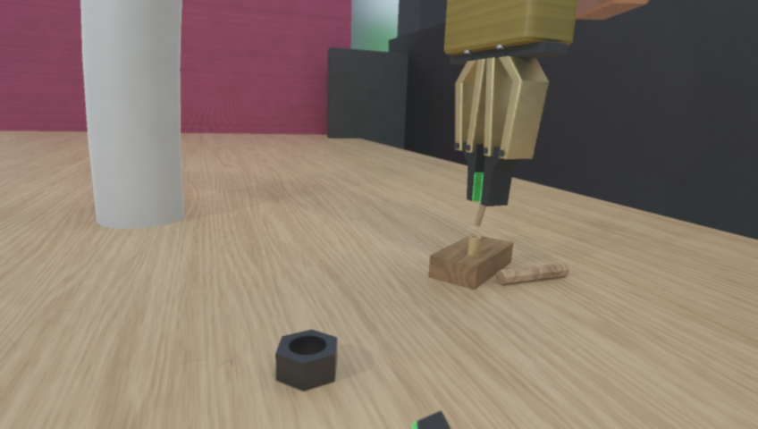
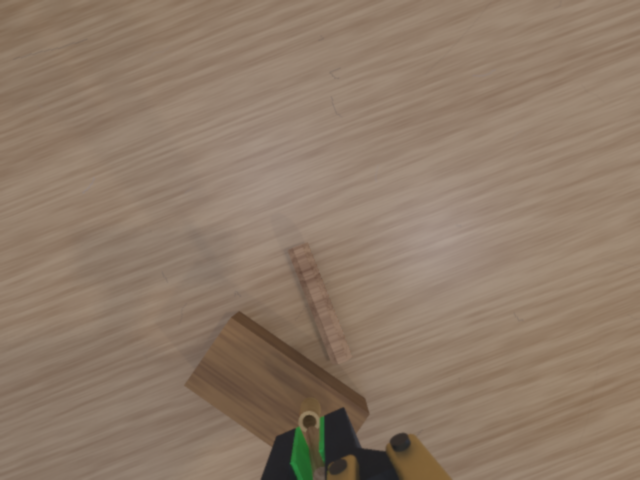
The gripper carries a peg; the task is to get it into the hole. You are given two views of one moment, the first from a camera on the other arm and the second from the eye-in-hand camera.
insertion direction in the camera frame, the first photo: [-0.04, 0.97, 0.24]
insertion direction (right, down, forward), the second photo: [0.01, 0.02, 1.00]
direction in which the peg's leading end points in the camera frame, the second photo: [-0.09, 0.21, 0.97]

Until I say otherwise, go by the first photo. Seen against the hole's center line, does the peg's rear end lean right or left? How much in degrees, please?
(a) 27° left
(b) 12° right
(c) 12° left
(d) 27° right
b
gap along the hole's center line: 9 mm
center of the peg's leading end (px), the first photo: (477, 225)
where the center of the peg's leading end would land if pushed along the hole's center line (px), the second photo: (313, 421)
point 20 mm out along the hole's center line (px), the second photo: (306, 449)
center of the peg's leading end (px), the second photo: (312, 433)

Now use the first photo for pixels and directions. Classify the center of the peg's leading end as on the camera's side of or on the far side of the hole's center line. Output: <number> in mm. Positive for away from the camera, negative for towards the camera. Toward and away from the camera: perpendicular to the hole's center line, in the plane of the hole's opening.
-1
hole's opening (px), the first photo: (475, 236)
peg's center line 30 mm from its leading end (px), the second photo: (319, 464)
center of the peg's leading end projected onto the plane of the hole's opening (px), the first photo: (475, 237)
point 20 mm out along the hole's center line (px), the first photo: (477, 209)

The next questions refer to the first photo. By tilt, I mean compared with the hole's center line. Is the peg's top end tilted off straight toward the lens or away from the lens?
Toward the lens, 3 degrees.
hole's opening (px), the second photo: (309, 422)
